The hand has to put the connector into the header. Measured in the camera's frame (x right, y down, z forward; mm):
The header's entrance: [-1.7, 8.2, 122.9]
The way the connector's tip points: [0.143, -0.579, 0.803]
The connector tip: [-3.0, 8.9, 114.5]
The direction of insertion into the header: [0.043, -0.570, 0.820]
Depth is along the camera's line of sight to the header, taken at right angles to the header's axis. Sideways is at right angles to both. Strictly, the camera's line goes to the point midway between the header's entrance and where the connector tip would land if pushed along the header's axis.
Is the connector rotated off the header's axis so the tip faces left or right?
right
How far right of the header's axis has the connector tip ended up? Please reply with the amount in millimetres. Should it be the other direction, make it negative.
-1.3
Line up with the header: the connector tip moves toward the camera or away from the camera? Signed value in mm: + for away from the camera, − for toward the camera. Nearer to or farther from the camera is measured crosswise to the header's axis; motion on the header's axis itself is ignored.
+4.1
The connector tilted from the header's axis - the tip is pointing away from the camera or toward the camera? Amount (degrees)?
toward, 1°
